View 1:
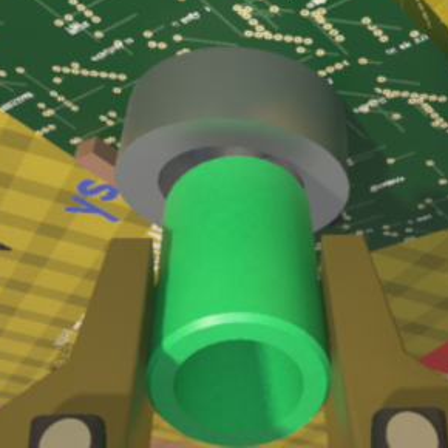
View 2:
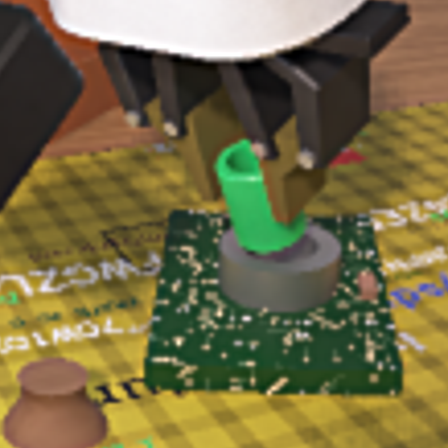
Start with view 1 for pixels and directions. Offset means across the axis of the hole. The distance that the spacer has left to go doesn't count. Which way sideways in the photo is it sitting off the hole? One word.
right

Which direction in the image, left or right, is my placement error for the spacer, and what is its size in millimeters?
Right, 1.2 mm

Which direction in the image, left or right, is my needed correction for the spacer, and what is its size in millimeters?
Left, 1.2 mm

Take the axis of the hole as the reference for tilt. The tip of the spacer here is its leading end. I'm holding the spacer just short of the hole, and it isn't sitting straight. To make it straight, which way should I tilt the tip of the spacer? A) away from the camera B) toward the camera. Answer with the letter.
B

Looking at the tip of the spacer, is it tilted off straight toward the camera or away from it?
Away

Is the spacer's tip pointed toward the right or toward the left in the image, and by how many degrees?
Toward the left, 3°

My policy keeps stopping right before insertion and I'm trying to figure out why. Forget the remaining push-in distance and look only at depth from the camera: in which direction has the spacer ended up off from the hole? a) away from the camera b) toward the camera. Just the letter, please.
b

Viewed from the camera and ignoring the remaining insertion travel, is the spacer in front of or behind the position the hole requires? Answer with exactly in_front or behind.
in_front

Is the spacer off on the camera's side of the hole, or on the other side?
the camera's side
